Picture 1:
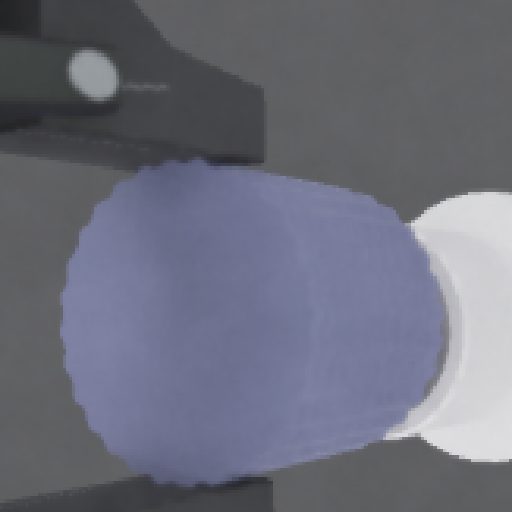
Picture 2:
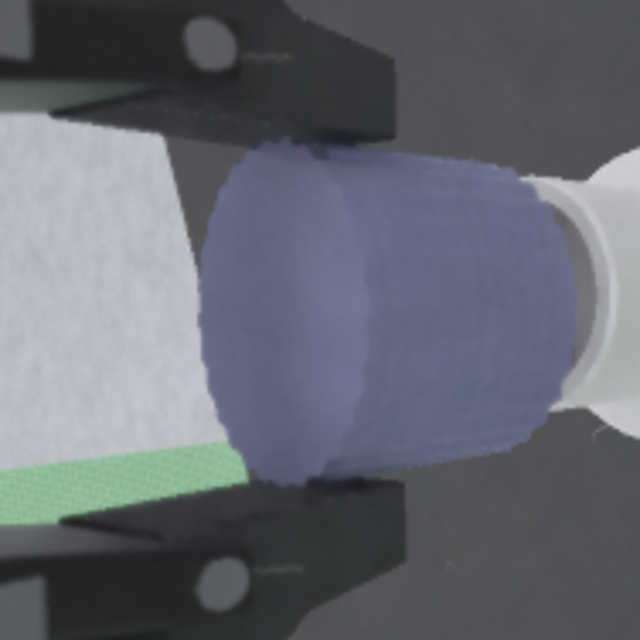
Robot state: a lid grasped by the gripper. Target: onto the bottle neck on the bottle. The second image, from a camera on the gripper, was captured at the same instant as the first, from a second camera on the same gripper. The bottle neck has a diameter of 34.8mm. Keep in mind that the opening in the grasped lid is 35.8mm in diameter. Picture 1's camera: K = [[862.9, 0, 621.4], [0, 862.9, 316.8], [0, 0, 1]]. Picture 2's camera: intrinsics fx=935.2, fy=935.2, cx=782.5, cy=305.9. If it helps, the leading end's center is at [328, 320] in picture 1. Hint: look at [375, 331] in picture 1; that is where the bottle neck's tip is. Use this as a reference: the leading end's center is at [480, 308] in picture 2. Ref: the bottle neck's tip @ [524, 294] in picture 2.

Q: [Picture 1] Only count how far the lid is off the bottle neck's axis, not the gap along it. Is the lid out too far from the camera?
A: Yes

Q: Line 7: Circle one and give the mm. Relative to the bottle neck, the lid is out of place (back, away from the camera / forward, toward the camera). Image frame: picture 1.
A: Back, away from the camera, 1.2 mm

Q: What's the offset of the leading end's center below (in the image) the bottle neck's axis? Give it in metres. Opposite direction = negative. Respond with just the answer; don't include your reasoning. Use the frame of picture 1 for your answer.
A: -0.0019

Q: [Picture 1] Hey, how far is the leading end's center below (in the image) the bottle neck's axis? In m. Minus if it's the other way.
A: -0.0019

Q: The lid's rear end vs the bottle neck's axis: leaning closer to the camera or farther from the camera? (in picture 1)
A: closer

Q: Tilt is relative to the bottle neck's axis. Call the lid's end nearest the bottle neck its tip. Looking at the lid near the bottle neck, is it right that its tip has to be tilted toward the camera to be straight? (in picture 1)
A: Yes
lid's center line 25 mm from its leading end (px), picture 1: [195, 322]
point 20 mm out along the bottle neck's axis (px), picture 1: [279, 335]
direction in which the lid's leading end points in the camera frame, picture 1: [0.34, -0.01, 0.94]
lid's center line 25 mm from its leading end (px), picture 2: [296, 312]
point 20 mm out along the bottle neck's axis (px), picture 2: [405, 295]
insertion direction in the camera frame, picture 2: [0.53, -0.01, 0.85]
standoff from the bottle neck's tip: 0.0091 m
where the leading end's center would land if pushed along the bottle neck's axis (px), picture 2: [530, 307]
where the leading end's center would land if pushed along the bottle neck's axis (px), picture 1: [369, 319]
